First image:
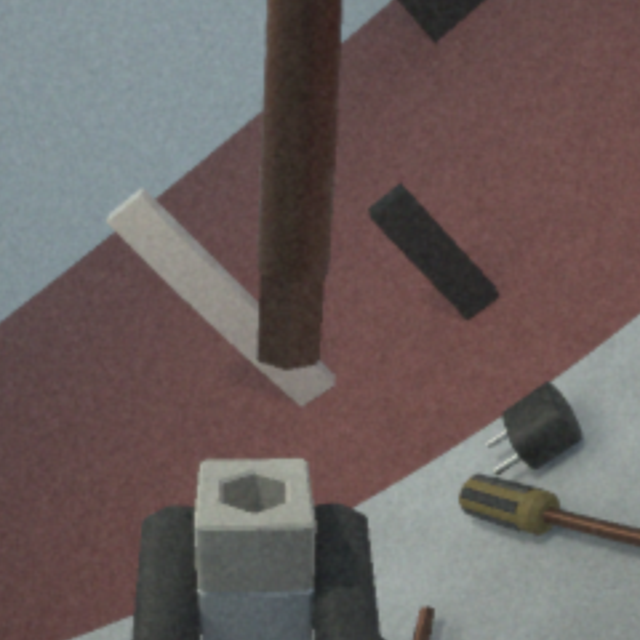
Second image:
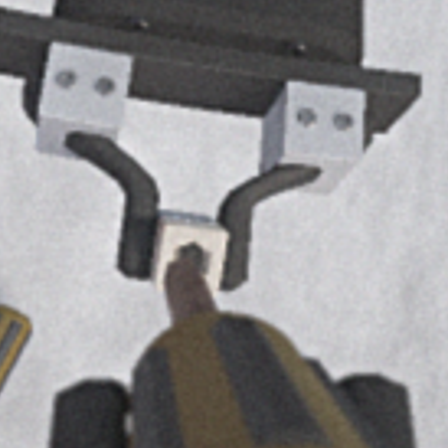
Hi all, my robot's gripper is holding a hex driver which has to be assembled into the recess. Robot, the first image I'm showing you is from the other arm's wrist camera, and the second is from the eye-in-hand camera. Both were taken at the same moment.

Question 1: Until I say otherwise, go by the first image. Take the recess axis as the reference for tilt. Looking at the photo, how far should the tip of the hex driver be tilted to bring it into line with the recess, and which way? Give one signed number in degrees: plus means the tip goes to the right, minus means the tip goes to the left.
2.9°
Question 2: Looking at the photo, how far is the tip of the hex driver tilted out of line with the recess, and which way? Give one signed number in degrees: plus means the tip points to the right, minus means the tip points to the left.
-2.9°
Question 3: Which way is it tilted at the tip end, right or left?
left
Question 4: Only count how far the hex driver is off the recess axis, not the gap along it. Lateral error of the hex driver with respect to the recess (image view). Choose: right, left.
Right
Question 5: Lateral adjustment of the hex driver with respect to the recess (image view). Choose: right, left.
Left
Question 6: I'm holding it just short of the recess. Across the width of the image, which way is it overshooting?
To the right.
